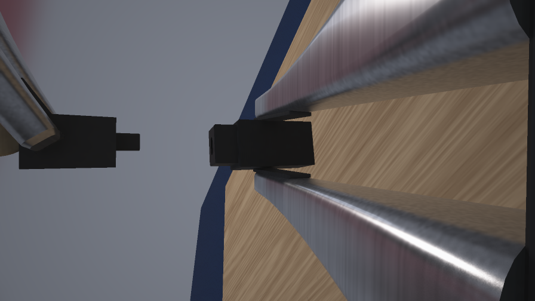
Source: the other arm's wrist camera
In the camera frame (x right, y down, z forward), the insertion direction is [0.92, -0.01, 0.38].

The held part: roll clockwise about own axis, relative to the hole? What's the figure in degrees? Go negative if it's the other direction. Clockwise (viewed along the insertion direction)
+12

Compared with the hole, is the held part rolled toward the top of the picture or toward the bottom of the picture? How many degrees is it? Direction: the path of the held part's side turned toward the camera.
down, 12 degrees

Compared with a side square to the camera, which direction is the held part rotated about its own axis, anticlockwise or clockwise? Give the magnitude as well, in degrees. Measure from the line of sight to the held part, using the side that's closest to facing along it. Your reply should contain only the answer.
clockwise, 2 degrees

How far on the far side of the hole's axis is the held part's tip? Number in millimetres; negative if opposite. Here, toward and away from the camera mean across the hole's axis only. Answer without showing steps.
0

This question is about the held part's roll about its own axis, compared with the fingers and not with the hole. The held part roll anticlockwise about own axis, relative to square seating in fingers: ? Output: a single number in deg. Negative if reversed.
-12

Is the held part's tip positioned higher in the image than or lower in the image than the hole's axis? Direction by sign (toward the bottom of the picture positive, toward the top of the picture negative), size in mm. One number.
-1

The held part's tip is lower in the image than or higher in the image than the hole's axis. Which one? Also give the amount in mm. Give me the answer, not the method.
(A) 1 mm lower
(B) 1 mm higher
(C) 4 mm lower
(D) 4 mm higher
B

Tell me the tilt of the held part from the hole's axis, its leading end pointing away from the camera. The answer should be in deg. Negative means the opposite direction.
+6

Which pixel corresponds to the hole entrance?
(211, 146)

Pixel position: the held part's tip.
(139, 142)

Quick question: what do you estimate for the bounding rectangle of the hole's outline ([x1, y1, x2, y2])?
[210, 137, 212, 155]

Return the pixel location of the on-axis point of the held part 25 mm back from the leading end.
(36, 140)

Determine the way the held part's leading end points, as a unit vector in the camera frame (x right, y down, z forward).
[0.88, 0.01, 0.48]

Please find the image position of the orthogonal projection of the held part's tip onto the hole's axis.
(139, 146)

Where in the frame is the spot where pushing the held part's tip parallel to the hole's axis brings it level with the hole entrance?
(211, 142)
